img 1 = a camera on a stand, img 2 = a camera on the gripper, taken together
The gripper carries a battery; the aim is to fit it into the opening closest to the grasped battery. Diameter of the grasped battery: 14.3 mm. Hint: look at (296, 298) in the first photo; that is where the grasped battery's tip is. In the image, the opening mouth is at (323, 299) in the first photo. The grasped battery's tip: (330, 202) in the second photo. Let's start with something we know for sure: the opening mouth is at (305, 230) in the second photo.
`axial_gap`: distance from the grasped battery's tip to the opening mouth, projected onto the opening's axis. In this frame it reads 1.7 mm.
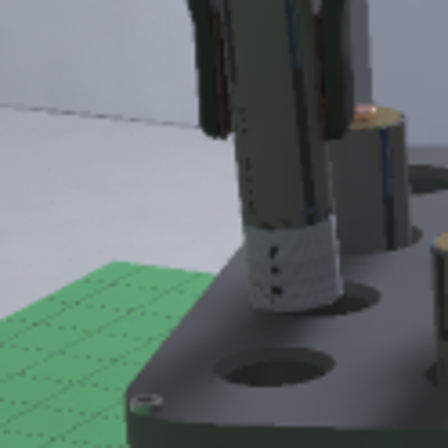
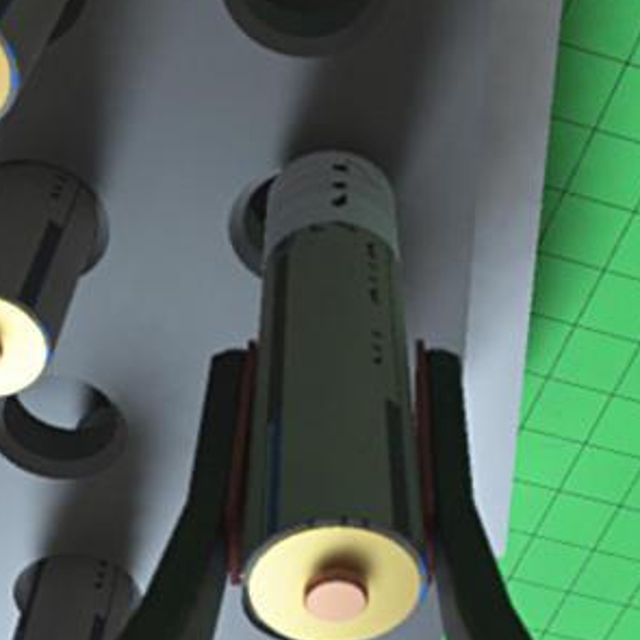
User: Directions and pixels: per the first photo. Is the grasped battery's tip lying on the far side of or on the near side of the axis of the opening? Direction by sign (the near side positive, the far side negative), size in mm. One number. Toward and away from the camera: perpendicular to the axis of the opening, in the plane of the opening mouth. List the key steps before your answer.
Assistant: The first photo: tip at (296, 298), opening at (323, 299)
The second photo: tip at (330, 202), opening at (305, 230)
Let g be the gap along the axis, d the offset away from the first photo's camera, and s the offset to the right in the first photo
s ≈ -4.1 mm
In the first photo it looks 0.2 mm out along the axis: 0.95 g + 0.31 d = 0.2
In the second photo it looks -3.3 mm out along the axis: 0.59 g + 0.76 d + 0.25 s = -3.3
Solving: g = 1.6 mm, d = -4.2 mm
Answer: 4.2
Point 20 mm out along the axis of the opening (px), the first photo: (315, 176)
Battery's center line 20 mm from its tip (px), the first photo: (283, 175)
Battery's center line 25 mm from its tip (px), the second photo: (332, 356)
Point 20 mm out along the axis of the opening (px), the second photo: (295, 349)
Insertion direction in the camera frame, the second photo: [0.00, -0.44, 0.90]
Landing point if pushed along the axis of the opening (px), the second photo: (331, 193)
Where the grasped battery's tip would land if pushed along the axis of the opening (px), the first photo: (296, 309)
